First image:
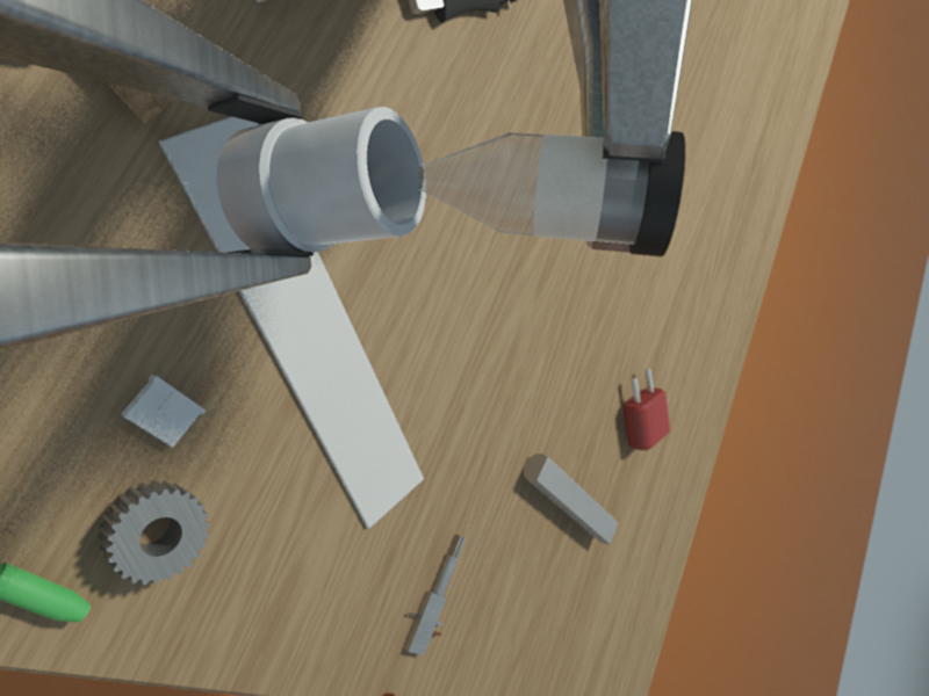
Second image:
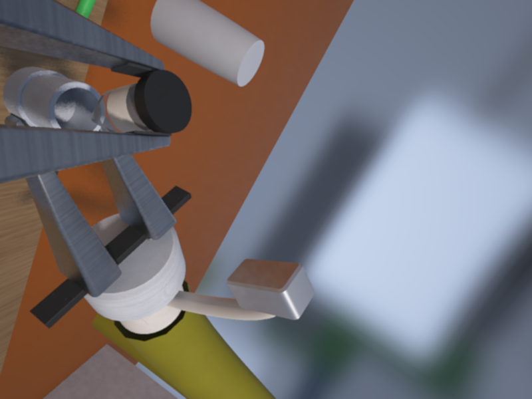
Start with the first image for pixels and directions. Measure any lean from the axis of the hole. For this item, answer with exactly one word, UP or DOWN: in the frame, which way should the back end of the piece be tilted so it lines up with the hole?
UP

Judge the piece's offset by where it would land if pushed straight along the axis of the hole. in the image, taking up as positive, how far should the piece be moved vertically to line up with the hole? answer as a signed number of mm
+1.5 mm

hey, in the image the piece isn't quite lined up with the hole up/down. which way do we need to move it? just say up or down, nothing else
up

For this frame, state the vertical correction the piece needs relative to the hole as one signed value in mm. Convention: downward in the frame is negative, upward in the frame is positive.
+1.5 mm

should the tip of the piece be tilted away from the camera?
yes

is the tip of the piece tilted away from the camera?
no

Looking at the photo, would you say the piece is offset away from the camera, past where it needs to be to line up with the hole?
No
